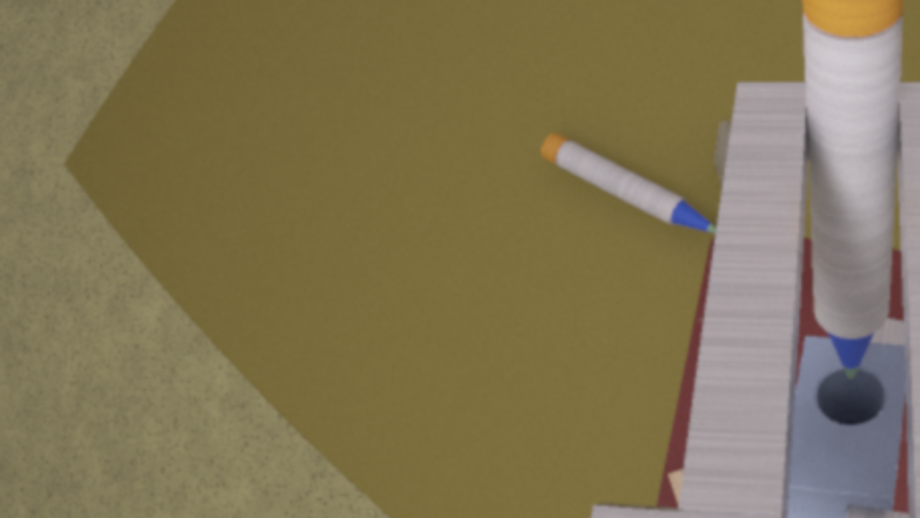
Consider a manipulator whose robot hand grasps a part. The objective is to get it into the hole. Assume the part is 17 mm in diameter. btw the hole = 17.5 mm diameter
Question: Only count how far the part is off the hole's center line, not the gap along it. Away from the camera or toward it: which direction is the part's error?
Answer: Away from the camera.
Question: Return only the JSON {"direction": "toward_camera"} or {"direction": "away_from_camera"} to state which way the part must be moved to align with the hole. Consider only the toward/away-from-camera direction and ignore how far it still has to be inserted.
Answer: {"direction": "toward_camera"}
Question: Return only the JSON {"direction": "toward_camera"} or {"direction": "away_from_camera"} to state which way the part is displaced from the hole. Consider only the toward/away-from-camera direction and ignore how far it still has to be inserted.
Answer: {"direction": "away_from_camera"}
